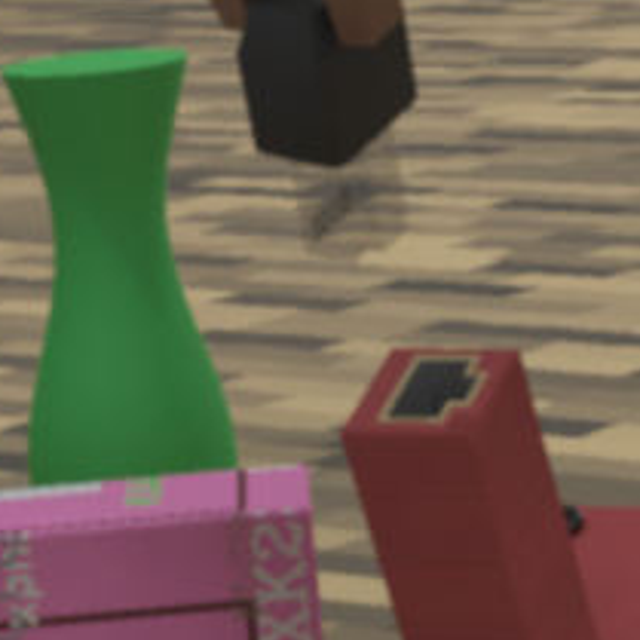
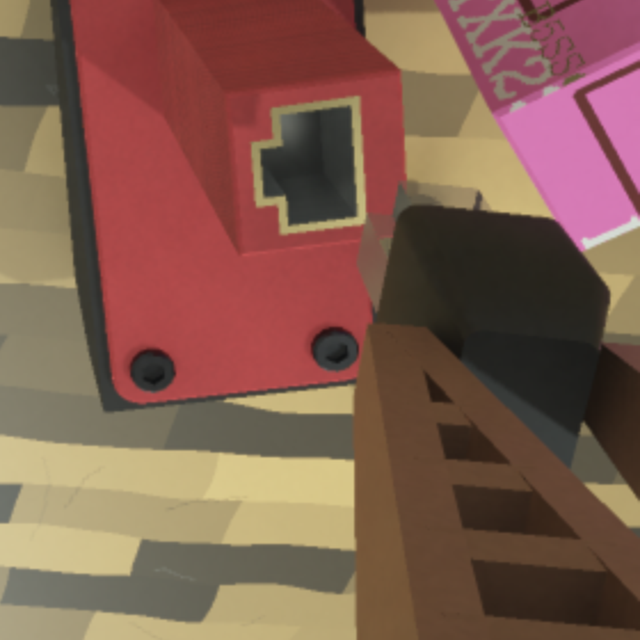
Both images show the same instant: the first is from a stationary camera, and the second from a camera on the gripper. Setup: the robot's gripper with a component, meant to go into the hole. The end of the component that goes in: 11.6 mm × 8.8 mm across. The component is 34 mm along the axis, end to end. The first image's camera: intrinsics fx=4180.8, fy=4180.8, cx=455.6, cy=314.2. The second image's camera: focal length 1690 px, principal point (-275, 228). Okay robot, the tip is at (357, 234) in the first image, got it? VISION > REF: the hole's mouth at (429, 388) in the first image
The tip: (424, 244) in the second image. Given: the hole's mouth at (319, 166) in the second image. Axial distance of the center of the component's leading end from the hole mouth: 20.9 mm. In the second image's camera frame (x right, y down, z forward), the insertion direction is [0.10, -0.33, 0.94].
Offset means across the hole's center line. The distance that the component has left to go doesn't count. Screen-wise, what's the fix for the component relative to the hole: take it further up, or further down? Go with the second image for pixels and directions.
Take it further up on the screen.
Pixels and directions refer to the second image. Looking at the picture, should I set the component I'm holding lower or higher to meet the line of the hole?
higher
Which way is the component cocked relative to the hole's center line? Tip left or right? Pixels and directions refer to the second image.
Right
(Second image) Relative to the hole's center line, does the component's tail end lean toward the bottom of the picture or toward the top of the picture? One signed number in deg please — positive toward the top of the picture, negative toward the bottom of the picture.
-1
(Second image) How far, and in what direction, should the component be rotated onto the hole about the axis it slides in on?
13 degrees counterclockwise
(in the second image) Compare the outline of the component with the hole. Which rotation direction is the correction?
Counterclockwise
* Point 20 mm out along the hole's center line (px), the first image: (389, 248)
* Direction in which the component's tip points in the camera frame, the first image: [0.14, 0.83, 0.55]
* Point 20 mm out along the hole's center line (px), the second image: (370, 231)
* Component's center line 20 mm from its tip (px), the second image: (472, 334)
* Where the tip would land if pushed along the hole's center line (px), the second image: (365, 174)
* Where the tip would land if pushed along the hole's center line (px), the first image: (400, 380)
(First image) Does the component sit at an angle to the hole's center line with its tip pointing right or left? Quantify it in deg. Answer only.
5 deg left
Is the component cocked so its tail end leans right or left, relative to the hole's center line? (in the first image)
Right
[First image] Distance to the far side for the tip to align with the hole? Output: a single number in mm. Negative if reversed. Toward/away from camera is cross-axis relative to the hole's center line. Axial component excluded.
-4
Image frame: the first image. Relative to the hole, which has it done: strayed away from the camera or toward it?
away
